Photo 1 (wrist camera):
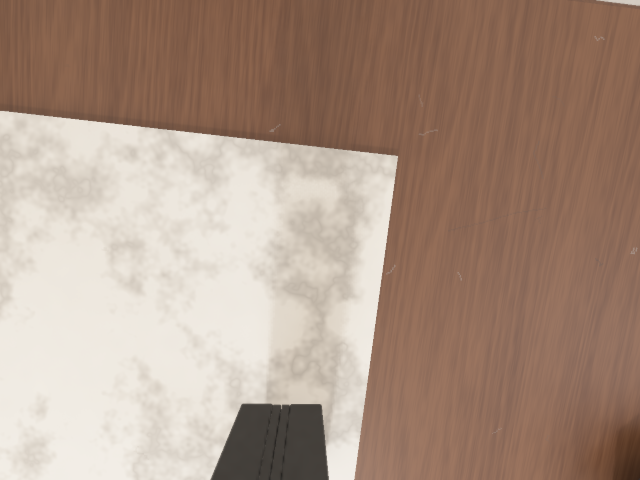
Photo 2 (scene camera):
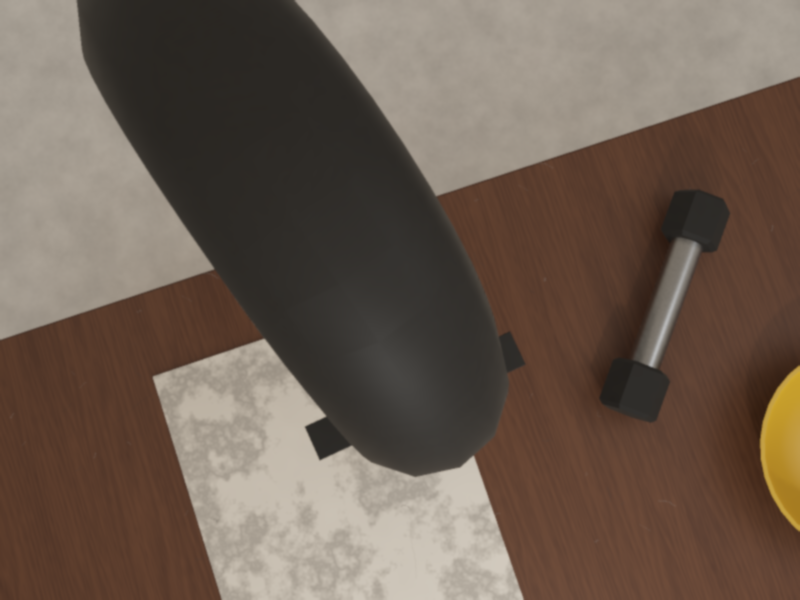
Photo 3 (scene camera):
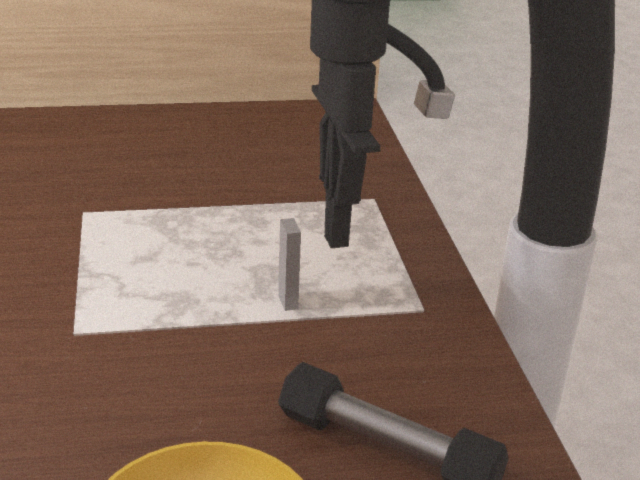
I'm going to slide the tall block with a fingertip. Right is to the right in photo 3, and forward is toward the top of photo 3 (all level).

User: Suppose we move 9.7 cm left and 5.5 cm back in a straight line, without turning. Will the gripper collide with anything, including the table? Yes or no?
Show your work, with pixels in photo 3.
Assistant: Path of the gripper's tip: (336, 241) to (223, 270)
Height above the table: 6.1 cm to 6.1 cm
After 3.0 cm, a finger hits the tall block at (299, 229).
Answer: Yes
